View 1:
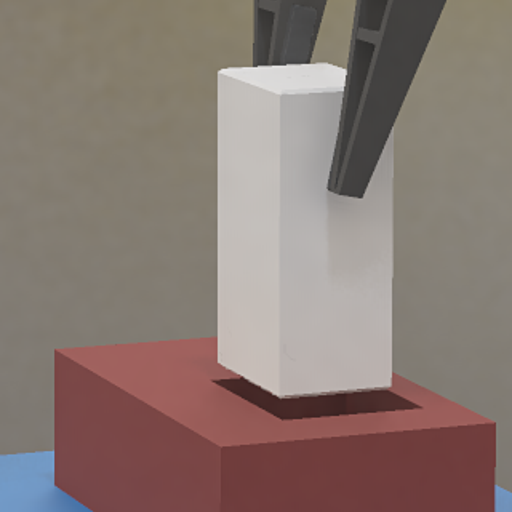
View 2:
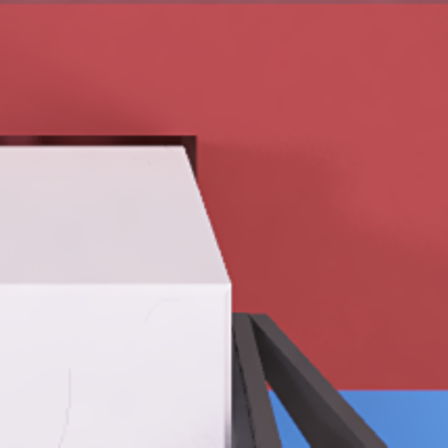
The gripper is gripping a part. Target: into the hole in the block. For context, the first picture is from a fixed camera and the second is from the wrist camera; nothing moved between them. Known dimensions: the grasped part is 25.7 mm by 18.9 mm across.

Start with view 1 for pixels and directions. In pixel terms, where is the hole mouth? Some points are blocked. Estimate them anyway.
(315, 394)
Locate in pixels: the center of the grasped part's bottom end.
(303, 377)
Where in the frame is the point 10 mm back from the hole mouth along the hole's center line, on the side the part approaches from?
(316, 331)
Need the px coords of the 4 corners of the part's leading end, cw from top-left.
(222, 366), (324, 357), (386, 389), (281, 398)
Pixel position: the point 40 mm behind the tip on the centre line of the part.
(304, 126)
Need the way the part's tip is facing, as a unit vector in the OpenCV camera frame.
[-0.01, 0.99, 0.15]
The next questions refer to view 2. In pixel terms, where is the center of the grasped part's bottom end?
(70, 228)
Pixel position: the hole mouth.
(65, 237)
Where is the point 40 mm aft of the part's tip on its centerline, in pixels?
(70, 366)
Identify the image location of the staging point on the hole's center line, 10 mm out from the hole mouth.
(65, 265)
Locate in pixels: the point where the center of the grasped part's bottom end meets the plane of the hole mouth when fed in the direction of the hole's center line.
(70, 221)
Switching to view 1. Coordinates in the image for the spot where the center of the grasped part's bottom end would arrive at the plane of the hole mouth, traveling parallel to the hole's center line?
(303, 394)
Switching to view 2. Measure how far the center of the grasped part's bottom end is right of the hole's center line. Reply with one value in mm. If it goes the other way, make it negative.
0.7
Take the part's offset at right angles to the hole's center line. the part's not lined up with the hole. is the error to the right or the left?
to the right
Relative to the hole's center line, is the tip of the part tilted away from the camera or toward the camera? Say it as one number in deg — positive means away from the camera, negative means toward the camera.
0
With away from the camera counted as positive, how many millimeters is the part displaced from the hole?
-1.8 mm
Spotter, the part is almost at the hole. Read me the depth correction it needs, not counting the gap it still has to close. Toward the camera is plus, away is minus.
-1.8 mm
